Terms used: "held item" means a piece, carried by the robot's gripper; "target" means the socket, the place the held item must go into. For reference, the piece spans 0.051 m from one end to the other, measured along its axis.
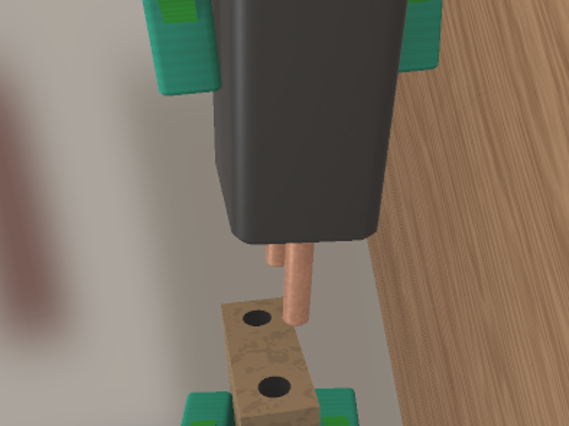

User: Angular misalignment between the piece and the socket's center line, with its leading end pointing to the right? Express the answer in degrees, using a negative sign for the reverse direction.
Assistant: -4

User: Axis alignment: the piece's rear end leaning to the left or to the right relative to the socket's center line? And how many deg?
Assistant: 4° right

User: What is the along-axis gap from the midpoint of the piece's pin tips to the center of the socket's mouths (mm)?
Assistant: 3.9

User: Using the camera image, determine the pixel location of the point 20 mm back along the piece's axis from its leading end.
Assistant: [290, 180]

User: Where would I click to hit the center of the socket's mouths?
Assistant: [265, 349]

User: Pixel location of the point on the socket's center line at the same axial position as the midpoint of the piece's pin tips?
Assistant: [263, 330]

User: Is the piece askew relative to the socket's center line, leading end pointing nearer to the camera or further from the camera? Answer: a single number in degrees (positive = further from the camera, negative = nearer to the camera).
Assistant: 0

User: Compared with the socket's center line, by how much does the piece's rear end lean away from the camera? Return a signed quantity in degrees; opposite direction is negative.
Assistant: 0

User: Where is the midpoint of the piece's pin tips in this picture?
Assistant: [285, 289]

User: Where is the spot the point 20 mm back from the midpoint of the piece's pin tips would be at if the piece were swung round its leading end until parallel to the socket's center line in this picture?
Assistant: [282, 180]

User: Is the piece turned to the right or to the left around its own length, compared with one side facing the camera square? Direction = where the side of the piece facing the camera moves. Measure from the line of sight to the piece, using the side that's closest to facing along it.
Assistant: right

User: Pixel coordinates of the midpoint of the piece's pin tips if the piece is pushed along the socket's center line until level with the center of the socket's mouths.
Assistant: [286, 308]

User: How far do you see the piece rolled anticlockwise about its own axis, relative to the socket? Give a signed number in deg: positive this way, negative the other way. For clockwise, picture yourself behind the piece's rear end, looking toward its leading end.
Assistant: 0

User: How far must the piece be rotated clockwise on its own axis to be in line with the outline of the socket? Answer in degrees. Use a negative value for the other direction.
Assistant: 0

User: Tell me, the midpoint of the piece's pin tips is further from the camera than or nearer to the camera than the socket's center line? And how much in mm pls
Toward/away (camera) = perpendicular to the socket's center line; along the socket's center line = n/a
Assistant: 12.0 mm further

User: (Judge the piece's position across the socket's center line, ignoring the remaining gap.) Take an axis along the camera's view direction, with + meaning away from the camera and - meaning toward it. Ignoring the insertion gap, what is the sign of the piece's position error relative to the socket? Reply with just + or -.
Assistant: +
